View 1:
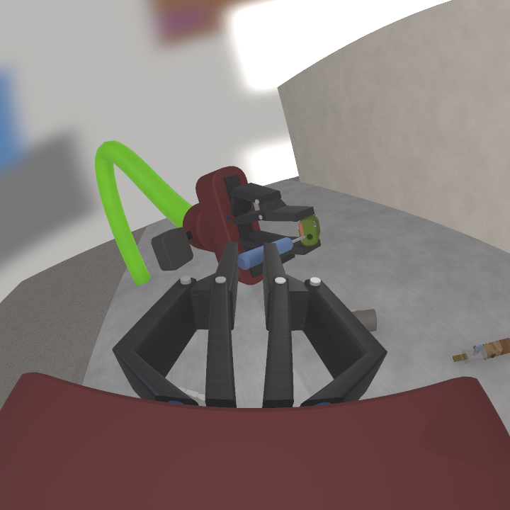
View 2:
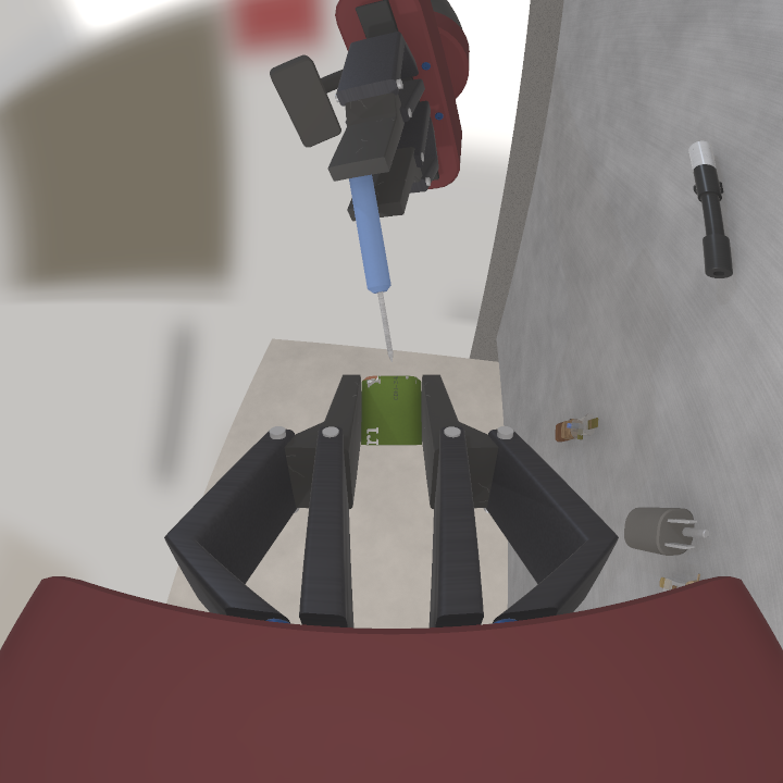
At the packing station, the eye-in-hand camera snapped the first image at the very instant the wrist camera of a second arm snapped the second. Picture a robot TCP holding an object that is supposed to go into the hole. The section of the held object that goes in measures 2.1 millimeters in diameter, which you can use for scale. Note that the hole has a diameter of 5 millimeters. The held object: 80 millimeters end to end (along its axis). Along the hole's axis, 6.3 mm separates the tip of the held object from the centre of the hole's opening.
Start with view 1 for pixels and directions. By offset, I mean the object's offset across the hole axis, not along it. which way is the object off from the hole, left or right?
left

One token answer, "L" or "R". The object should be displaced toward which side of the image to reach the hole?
R

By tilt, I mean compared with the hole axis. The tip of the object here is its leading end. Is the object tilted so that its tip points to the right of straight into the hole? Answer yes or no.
yes

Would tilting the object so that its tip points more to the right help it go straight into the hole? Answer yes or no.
no

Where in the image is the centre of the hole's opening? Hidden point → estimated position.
[309, 237]

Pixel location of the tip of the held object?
[305, 236]

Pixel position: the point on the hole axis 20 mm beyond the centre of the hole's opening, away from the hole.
[306, 245]

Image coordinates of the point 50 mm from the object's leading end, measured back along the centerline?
[271, 250]

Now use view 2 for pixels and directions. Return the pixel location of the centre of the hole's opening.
[399, 379]

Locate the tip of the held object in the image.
[391, 362]

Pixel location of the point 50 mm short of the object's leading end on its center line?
[370, 236]

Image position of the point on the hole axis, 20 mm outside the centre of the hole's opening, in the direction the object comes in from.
[399, 330]

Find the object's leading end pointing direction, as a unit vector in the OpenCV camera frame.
[0.16, 0.97, 0.15]

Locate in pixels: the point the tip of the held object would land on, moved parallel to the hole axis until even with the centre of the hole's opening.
[391, 378]

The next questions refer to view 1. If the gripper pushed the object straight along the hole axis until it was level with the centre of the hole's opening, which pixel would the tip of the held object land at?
[306, 234]

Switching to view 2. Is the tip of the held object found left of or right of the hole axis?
left

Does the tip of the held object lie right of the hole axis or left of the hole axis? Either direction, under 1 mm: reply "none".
left
